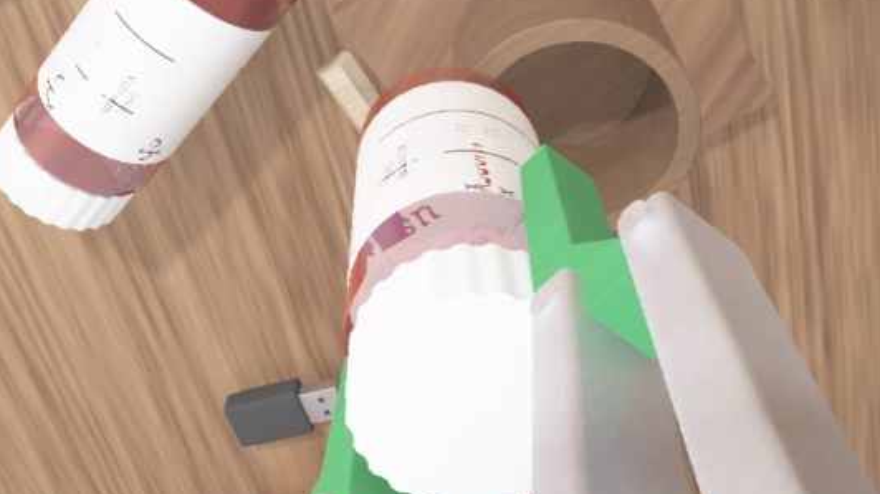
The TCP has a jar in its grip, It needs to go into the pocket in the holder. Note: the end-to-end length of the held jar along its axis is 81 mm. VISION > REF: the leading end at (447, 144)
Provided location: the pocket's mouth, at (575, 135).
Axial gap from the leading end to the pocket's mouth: 1.8 mm
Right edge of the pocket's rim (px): (678, 125)
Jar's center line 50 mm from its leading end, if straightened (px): (443, 296)
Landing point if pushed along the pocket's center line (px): (447, 140)
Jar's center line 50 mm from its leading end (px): (463, 276)
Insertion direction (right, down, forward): [0.00, -0.42, 0.91]
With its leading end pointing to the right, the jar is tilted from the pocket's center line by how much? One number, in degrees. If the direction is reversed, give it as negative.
-4
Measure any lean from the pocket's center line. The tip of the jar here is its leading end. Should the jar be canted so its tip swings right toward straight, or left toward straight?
Right
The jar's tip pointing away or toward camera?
away
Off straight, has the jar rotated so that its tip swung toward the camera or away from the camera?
Away from the camera
